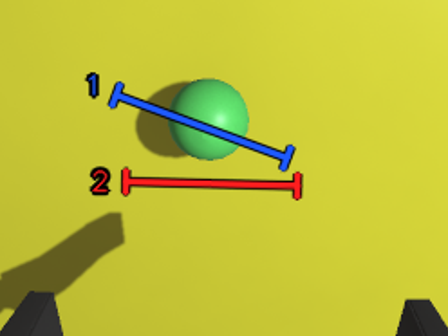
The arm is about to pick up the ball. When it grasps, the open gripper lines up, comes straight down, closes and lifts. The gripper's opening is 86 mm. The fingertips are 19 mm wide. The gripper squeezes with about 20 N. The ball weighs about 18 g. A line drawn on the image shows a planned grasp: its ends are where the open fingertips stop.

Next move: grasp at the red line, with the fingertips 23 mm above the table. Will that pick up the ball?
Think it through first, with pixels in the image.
Open fingertips: (125, 181) and (297, 185)
Way in: clear.
Between the pads: nothing. They close 4 mm to the side of it.
Answer: No
